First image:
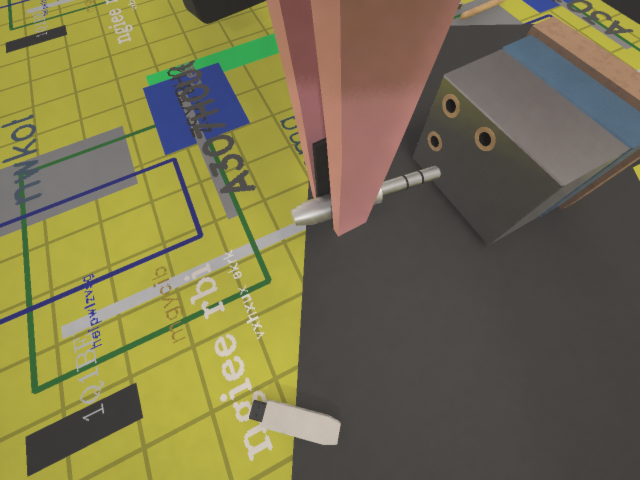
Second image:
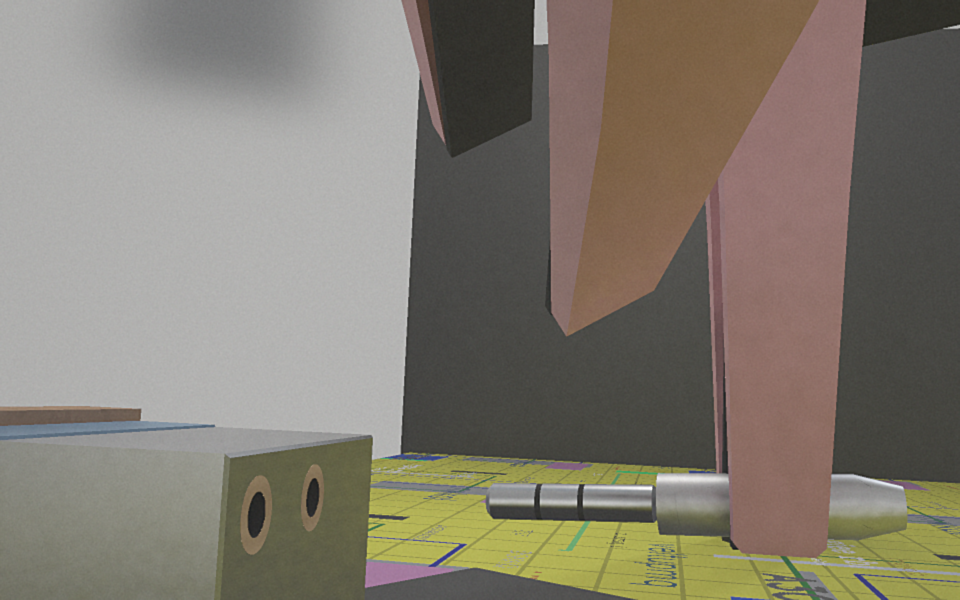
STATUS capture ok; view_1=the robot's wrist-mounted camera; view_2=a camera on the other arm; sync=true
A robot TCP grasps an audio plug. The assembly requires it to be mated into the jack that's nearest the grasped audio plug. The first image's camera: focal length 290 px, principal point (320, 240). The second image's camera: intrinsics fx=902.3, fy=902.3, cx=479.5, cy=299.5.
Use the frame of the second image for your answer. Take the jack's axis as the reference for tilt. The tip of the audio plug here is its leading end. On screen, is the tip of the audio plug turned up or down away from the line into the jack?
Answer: down
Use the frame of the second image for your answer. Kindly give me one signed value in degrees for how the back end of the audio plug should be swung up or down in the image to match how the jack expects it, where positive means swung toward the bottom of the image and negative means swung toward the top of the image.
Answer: +2°
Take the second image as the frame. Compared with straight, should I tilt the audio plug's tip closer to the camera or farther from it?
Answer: Closer to the camera.
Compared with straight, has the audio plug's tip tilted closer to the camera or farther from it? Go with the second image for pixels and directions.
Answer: Farther from the camera.
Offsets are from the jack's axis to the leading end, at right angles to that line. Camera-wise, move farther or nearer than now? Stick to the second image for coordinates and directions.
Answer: Nearer
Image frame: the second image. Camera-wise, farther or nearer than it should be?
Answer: Farther
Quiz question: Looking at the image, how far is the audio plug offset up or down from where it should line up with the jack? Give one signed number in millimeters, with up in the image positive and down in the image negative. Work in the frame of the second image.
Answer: +1.3 mm
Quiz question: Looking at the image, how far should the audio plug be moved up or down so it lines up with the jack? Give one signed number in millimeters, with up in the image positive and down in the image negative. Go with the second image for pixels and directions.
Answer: -1.3 mm
